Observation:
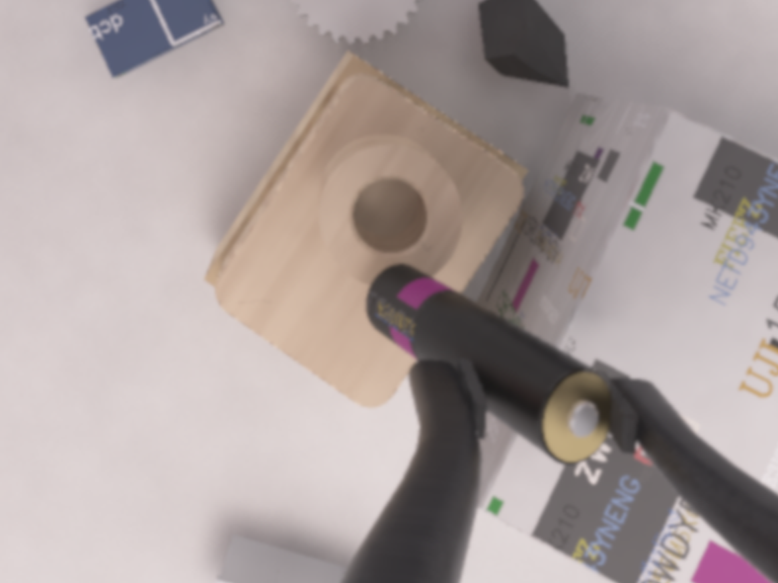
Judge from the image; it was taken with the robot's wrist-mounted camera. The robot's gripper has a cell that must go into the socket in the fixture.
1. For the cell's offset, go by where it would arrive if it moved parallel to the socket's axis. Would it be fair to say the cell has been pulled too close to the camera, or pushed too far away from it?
pushed
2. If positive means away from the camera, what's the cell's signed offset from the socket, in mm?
+15 mm
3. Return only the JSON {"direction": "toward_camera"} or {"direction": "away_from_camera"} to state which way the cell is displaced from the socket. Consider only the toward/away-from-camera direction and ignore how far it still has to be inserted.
{"direction": "away_from_camera"}
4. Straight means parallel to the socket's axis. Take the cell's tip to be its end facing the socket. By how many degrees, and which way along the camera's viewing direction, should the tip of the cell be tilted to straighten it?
12° away from the camera
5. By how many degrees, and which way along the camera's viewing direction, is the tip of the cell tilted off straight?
12° toward the camera
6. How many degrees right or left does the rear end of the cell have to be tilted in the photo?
24° left.
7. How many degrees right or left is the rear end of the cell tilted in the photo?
24° right.
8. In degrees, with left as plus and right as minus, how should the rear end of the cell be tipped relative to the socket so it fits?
+24°
